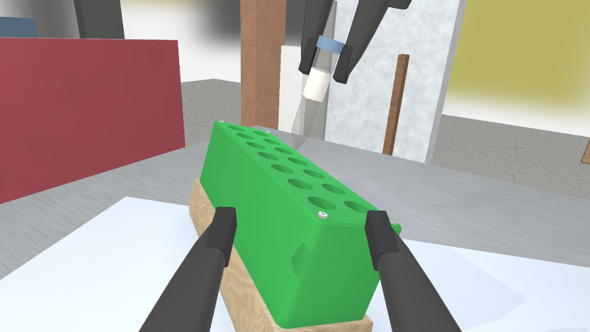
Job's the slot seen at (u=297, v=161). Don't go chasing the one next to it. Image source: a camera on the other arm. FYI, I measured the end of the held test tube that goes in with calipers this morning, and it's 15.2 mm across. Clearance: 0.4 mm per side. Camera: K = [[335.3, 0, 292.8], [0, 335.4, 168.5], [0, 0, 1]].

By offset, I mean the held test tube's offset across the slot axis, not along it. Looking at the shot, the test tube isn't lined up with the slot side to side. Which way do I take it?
Right
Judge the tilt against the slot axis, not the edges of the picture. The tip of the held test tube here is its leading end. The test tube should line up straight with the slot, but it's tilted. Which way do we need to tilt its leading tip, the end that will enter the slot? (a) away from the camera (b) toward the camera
b
